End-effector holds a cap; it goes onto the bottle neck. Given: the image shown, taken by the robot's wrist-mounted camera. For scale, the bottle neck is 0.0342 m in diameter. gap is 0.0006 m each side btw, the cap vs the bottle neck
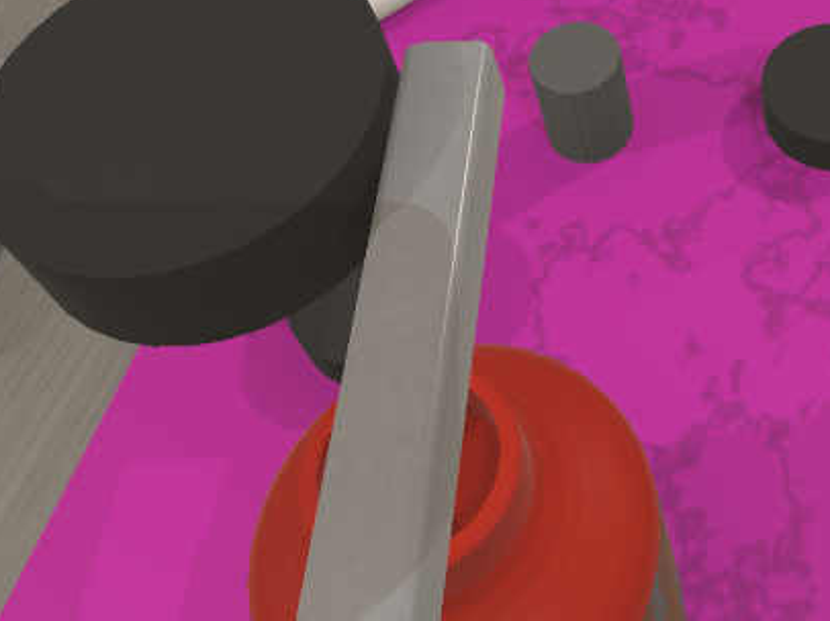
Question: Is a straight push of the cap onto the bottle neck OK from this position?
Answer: Yes. It's lined up and straight, so slide it straight on.
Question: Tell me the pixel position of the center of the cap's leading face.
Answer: x=228, y=172
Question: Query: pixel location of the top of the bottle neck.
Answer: x=408, y=462
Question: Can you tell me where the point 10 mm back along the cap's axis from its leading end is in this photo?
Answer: x=193, y=116
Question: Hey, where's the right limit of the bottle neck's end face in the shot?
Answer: x=515, y=460
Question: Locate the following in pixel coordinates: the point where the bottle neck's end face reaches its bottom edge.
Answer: x=390, y=575
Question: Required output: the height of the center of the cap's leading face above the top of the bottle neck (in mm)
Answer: 79.2 mm
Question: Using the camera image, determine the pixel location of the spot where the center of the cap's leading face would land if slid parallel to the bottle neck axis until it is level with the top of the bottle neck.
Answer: x=409, y=460
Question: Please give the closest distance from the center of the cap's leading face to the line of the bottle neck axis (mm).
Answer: 0.3 mm
